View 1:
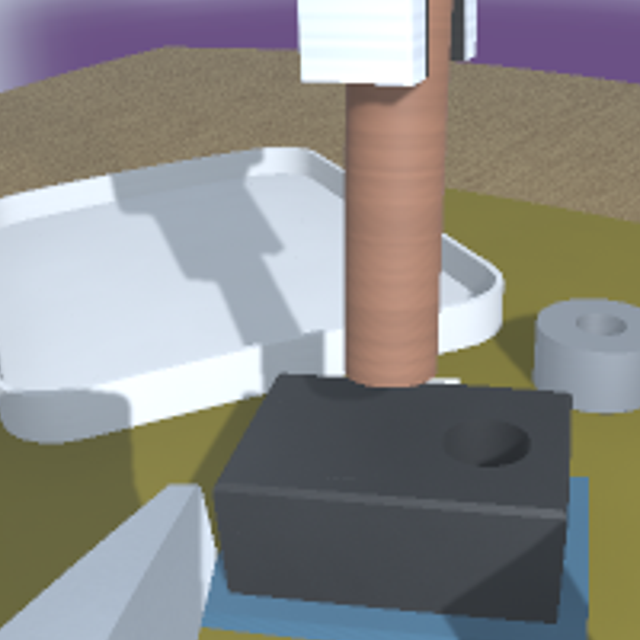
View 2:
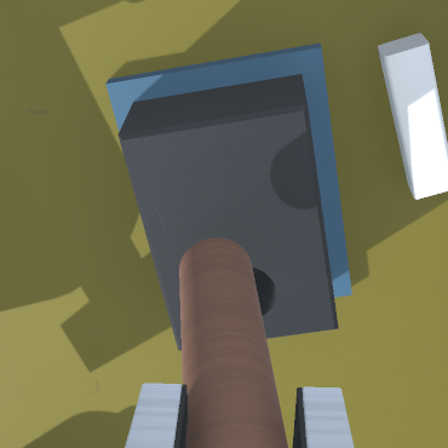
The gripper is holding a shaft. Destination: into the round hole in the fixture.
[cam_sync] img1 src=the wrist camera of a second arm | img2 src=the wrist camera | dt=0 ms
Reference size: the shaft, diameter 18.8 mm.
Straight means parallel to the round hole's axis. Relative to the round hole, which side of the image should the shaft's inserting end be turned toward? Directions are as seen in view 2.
Right

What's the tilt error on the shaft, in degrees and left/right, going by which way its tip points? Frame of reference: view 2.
6° left

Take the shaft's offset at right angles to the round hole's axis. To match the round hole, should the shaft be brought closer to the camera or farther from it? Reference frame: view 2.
Farther

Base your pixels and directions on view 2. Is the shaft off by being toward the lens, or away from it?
Toward the lens, 18 mm.

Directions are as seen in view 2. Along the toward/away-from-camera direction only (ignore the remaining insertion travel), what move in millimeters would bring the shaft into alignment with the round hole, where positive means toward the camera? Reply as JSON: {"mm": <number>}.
{"mm": -18}

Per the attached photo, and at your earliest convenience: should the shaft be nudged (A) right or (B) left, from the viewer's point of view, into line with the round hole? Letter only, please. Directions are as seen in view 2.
A

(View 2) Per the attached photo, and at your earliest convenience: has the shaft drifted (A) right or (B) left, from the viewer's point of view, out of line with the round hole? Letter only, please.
B

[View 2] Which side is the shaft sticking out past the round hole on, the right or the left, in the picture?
left
